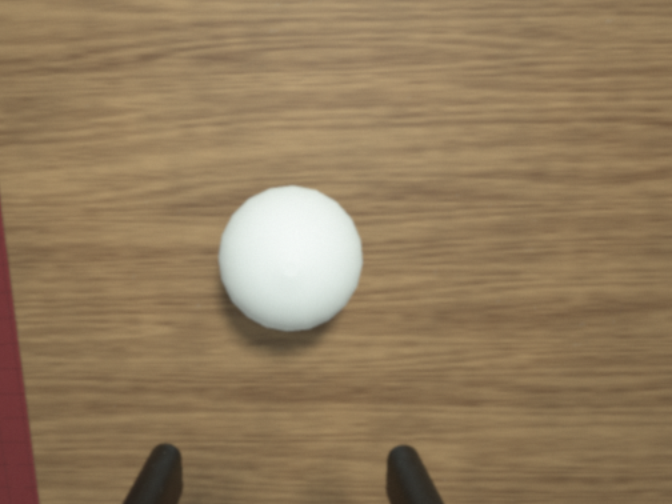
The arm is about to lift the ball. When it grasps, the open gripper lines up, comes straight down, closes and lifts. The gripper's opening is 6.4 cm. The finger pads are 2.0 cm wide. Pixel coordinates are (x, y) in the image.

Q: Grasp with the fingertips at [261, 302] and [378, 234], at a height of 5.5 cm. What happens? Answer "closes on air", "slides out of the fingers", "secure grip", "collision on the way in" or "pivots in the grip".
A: collision on the way in
